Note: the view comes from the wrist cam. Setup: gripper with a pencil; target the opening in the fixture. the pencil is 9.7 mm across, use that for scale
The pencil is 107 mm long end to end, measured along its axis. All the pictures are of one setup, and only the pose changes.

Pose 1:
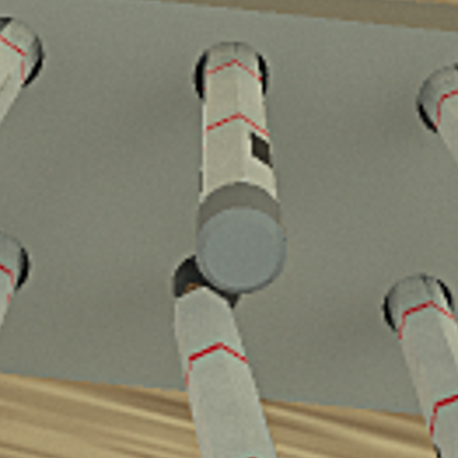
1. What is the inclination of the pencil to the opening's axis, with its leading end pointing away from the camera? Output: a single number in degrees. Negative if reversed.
0
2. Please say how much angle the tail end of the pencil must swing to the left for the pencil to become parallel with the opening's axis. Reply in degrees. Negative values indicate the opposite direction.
7
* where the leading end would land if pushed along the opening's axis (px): (192, 279)
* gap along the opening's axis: 2 mm

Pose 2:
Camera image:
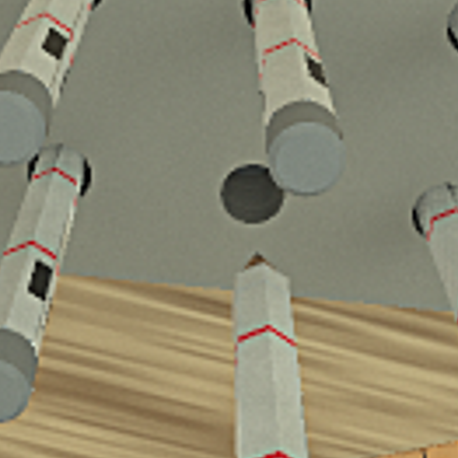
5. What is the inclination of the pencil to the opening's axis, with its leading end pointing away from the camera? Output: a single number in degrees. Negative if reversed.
0
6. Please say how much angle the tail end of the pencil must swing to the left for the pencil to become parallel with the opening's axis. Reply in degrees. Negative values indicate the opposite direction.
0
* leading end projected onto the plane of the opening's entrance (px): (252, 194)
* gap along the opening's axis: 28 mm
